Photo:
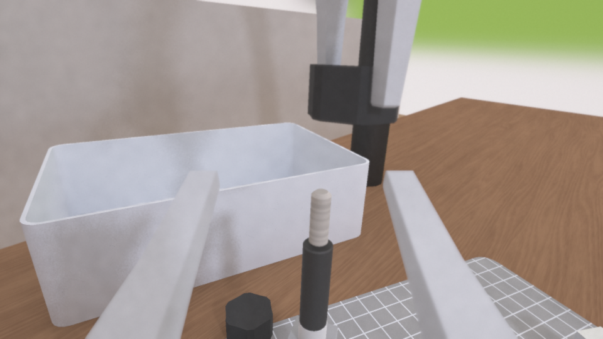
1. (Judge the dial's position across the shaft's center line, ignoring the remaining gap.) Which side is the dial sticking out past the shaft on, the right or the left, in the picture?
right
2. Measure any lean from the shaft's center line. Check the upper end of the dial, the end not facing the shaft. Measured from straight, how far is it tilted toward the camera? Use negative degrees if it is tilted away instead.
-4.5°
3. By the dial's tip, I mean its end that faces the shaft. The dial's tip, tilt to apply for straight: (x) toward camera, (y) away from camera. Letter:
y
